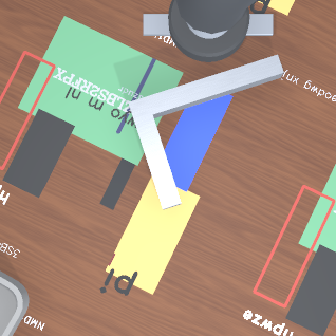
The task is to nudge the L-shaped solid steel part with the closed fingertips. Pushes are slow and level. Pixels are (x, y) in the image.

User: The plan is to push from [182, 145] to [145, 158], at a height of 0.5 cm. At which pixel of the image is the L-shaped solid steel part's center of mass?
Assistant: [188, 116]

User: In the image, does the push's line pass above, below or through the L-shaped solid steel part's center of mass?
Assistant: Below it

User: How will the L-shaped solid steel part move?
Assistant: It slides, and turns clockwise by about 10° (seen from above).
